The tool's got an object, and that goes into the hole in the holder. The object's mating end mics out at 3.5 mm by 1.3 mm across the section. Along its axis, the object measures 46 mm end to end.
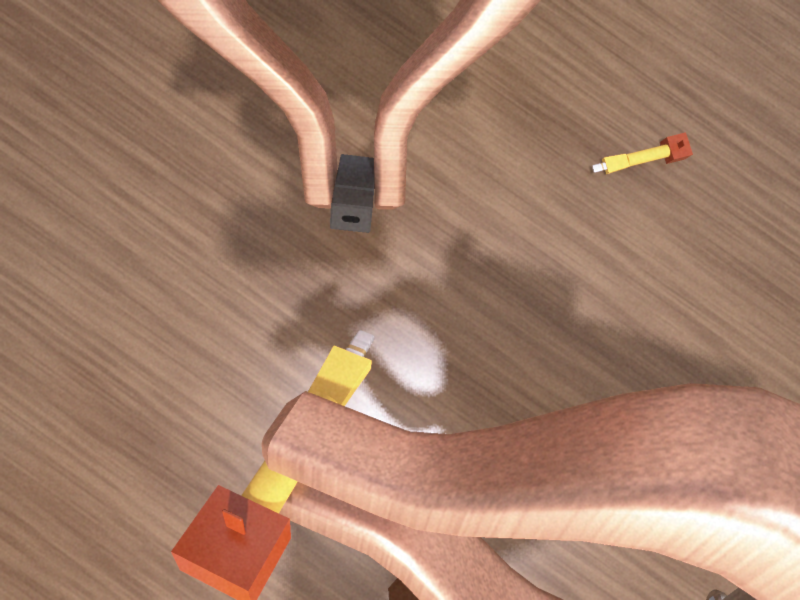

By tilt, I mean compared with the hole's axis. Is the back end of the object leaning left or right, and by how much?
Left, 21°
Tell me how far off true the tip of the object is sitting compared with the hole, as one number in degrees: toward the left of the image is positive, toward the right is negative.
-21°
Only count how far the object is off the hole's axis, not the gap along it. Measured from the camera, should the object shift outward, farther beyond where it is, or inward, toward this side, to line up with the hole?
Inward
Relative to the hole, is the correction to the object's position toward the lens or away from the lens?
Toward the lens
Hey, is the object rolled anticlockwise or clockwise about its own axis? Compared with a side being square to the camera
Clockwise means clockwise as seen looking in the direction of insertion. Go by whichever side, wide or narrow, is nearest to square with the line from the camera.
Anticlockwise
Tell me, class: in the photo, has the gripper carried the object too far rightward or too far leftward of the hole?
It has carried it too far rightward.
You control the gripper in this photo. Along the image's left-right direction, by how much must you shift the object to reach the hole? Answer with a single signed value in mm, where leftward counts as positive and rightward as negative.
+5 mm
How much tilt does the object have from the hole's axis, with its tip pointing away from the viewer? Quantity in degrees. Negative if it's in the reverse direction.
-4
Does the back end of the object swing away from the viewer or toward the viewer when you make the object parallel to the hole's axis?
Toward
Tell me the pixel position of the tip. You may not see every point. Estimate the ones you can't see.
(366, 334)
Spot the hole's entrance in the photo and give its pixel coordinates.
(350, 219)
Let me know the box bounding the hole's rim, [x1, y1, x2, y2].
[341, 215, 359, 223]
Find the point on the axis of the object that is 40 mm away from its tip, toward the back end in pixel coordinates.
(240, 536)
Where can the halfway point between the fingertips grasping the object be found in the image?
(277, 448)
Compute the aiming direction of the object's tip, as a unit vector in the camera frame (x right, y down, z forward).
[0.37, -0.62, 0.69]
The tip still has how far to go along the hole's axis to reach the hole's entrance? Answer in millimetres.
25 mm
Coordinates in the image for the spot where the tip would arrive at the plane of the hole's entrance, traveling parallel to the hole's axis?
(372, 254)
